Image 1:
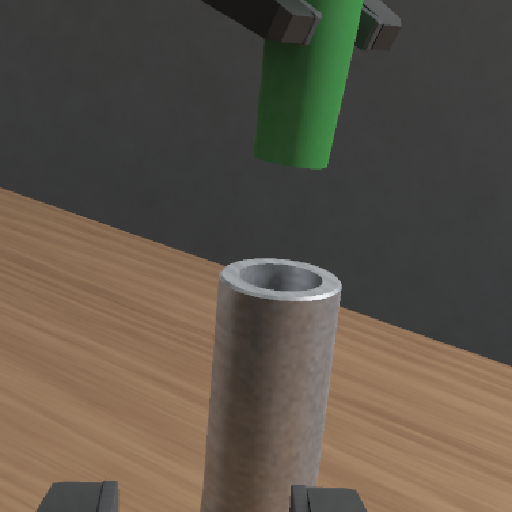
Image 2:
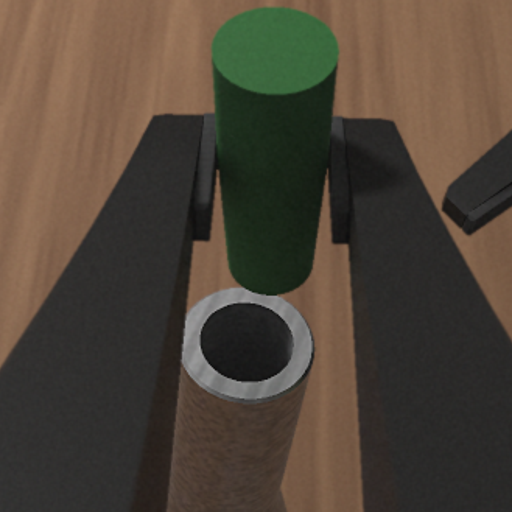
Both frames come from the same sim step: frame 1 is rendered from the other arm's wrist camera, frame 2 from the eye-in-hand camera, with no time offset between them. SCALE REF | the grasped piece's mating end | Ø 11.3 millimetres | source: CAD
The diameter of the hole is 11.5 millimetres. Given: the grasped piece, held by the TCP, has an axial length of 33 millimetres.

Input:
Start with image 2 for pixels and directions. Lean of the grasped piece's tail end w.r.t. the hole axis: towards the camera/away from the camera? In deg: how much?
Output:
1° towards
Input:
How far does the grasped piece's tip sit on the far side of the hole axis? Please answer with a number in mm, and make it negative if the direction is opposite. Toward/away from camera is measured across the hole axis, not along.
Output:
0.6
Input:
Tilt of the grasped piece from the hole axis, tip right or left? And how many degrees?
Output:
6° right
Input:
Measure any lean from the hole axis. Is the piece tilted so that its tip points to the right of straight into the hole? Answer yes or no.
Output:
yes
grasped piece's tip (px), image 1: [290, 160]
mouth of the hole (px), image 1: [280, 277]
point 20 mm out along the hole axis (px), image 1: [295, 126]
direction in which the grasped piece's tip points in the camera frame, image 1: [-0.14, 0.90, 0.42]
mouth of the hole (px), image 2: [247, 341]
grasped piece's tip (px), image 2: [270, 260]
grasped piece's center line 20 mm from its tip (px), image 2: [273, 140]
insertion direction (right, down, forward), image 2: [-0.13, 0.67, 0.73]
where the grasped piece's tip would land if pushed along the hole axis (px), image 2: [255, 339]
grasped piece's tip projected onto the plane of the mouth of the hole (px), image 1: [278, 279]
